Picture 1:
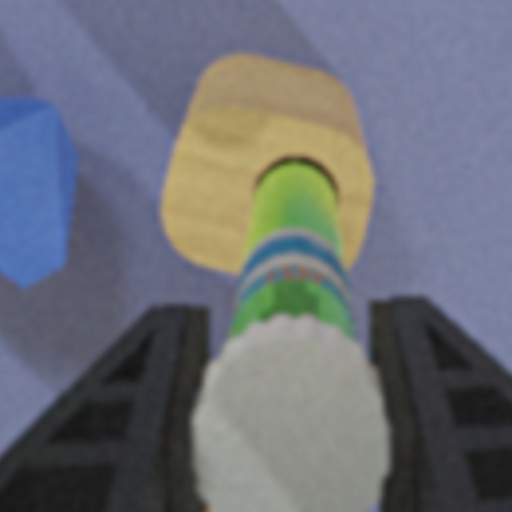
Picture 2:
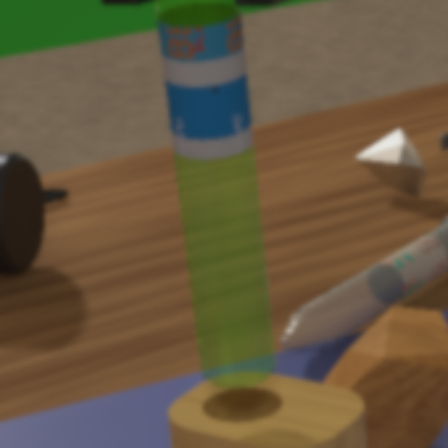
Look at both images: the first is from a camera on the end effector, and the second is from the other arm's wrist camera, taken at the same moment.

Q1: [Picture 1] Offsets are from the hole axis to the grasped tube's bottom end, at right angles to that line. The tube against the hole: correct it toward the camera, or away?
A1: away

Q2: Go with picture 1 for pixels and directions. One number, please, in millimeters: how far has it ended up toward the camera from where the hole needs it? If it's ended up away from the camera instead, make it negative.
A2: +1.3 mm

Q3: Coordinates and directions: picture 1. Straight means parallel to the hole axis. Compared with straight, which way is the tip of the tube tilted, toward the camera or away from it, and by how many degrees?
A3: Away from the camera, 6°

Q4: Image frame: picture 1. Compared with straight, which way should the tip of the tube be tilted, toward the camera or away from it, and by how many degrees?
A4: Toward the camera, 6°
